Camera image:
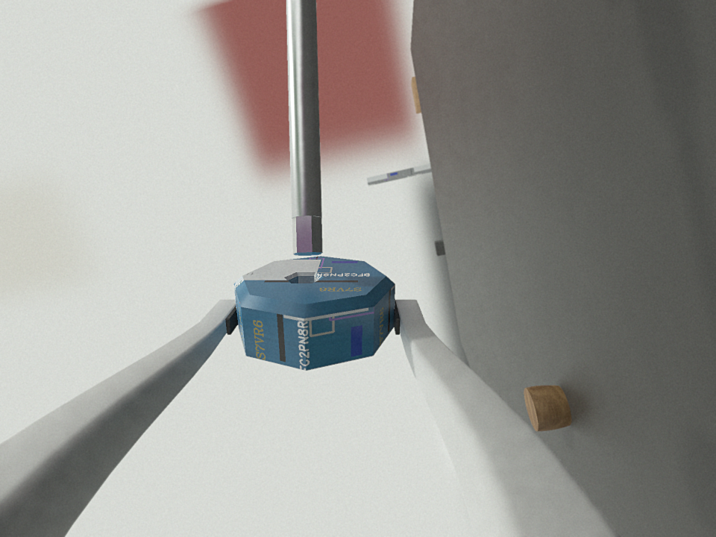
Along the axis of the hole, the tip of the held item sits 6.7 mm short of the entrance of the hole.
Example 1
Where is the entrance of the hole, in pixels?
x=303, y=277
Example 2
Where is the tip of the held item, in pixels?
x=307, y=255
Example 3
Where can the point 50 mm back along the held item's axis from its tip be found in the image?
x=303, y=72
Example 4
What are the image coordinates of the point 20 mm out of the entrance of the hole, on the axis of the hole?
x=300, y=205
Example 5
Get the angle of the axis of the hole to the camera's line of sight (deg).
71°
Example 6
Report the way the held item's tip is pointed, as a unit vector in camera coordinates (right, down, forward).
[0.03, 1.00, -0.03]
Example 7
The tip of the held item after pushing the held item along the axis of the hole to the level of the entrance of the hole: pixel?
x=308, y=278
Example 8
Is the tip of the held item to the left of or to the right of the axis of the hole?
Right
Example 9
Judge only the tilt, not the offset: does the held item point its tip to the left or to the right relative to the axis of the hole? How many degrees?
Left, 1°
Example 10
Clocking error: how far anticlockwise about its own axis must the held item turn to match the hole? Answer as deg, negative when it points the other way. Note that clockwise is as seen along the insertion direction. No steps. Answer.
7
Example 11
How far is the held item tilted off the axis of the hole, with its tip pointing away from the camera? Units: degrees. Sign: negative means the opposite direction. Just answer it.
-19
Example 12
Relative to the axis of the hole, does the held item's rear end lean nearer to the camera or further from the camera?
Further
